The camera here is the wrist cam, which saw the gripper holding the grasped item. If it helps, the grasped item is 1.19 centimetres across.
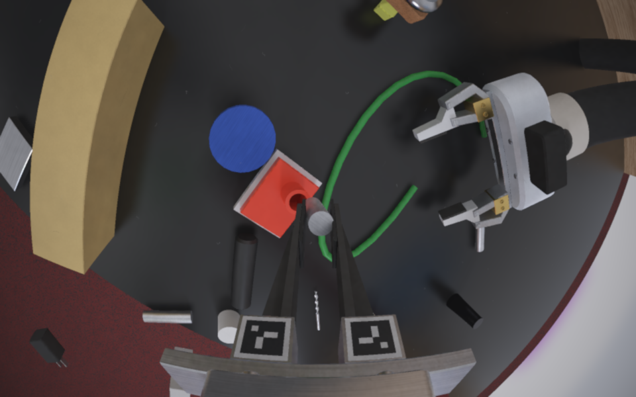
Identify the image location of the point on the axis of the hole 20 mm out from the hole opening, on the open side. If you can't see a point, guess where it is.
(305, 213)
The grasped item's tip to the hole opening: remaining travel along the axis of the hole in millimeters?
9.1 mm
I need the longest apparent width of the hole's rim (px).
19 px
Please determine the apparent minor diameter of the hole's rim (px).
17 px
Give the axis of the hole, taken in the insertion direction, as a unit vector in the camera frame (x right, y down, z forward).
[-0.28, -0.31, 0.91]
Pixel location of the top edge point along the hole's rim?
(297, 193)
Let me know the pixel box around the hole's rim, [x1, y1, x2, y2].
[289, 193, 307, 211]
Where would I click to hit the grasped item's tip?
(312, 206)
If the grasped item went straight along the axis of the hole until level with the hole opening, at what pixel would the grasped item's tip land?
(308, 201)
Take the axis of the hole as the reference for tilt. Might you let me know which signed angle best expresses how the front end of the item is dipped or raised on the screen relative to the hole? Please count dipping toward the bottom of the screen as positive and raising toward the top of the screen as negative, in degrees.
+11°
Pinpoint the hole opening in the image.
(298, 202)
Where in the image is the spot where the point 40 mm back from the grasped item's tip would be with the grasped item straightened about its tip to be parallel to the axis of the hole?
(332, 232)
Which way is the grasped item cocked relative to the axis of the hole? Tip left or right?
Right
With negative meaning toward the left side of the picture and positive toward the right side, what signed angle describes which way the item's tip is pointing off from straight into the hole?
+10°
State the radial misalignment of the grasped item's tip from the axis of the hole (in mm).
7.3 mm
